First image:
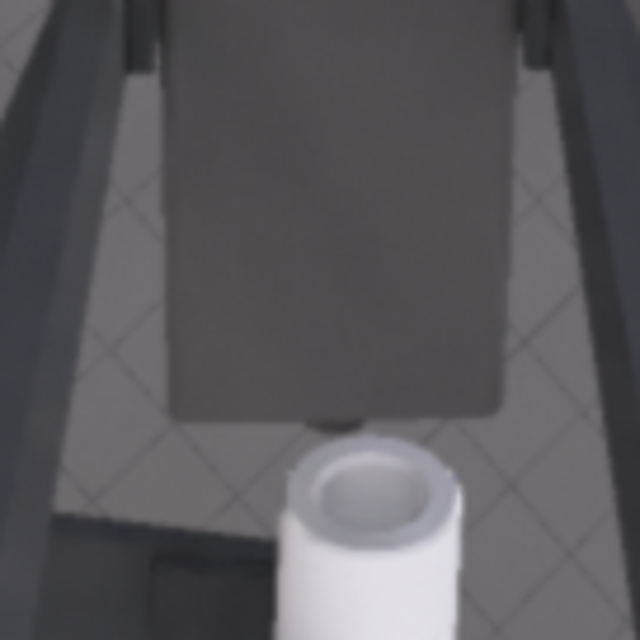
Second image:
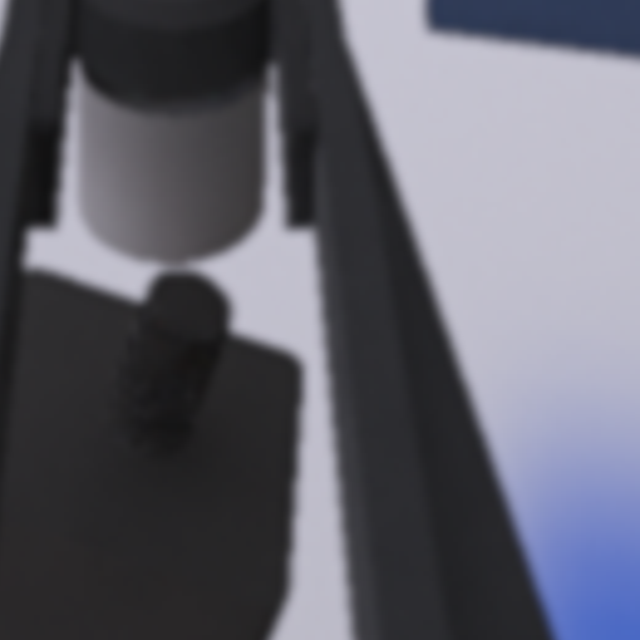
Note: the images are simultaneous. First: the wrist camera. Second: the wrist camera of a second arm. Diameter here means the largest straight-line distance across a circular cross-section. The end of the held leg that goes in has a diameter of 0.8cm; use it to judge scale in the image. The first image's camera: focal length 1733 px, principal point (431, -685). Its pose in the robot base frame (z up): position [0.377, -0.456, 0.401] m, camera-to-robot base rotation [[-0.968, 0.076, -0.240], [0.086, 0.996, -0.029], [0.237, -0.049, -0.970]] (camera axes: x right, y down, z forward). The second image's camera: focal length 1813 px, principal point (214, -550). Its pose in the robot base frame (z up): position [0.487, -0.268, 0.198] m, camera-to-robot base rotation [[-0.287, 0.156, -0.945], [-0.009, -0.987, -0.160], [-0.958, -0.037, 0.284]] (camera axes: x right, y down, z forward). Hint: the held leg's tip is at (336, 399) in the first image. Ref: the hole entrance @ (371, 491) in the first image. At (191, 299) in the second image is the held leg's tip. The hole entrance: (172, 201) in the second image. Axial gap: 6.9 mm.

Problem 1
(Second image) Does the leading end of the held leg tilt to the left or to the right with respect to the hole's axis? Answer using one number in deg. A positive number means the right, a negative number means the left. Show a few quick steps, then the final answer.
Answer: Leading end at (191, 299)
30 mm back along its center line: (92, 567)
If it were straight, that would be at (188, 578)
The difference has a component of 95.8 px to the left
At about 11.29 px/mm, that's 95.8 / 11.29 = 8.5 mm
Its rear end leans asin(8.5 / 30) = 16° that way, so its leading end points to the right
=> +16
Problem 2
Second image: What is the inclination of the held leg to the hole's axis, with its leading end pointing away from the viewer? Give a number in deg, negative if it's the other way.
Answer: 0
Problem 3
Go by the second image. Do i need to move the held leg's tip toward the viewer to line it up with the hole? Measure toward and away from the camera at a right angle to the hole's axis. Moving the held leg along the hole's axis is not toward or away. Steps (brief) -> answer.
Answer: The second image: leading end at (191, 299), hole at (172, 201)
The first image: leading end at (336, 399), hole at (371, 491)
Let g be the gap along the axis, d the offset away from the second image's camera, and s the offset to the right in the second image
s ≈ 1.7 mm
In the second image it looks 7.6 mm out along the axis: 0.78 g - 0.63 d = 7.6
In the first image it looks -3.5 mm across the axis (right is positive): 1.0 d + 0.07 s = -3.5
Solving: g = 6.8 mm, d = -3.6 mm
=> no
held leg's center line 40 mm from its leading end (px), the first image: (340, 29)
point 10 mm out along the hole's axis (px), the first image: (376, 380)
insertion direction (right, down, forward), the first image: [-0.04, 1.00, 0.00]
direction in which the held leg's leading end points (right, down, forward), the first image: [-0.02, 0.96, 0.28]
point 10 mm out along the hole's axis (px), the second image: (171, 298)
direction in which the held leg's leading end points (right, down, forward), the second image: [0.30, -0.92, -0.27]
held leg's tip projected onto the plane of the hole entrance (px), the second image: (192, 231)
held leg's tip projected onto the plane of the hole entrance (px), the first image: (333, 474)
